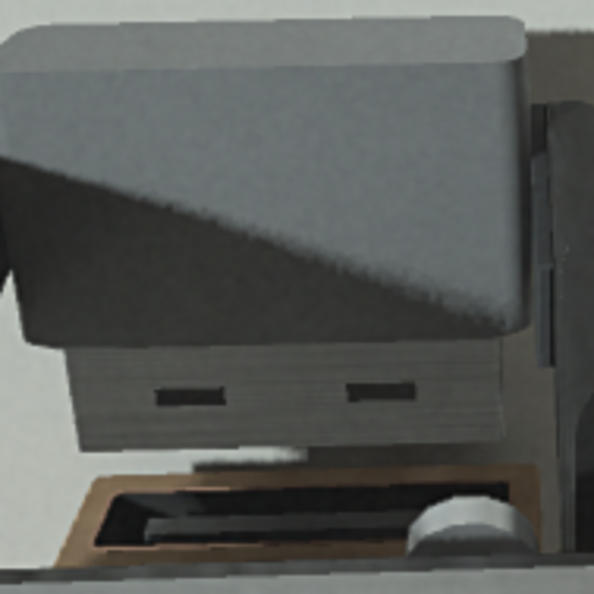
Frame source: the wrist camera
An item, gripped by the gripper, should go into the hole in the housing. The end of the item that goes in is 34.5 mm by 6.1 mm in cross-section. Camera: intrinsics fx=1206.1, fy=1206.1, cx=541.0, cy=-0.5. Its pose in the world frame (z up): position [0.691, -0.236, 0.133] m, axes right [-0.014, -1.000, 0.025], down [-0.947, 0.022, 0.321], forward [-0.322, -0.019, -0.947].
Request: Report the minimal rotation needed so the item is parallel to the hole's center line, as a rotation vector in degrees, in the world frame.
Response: [0, 0, 0]

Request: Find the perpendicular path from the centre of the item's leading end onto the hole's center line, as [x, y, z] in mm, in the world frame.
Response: [0.0, -0.1, -0.1]

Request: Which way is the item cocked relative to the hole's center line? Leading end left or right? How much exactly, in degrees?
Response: 0°

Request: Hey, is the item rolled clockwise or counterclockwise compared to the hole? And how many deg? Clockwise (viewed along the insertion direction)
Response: 0°

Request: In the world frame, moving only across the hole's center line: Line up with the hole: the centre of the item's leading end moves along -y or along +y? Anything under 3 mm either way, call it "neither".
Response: neither
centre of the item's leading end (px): (297, 424)
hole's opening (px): (307, 514)
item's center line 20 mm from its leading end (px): (277, 210)
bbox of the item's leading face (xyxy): [77, 396, 504, 455]
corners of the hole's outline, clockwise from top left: (114, 493), (509, 481), (509, 535), (90, 548)
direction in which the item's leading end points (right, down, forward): [0.01, 0.95, 0.32]
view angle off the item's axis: 53°
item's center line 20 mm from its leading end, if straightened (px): (277, 211)
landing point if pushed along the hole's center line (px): (305, 514)
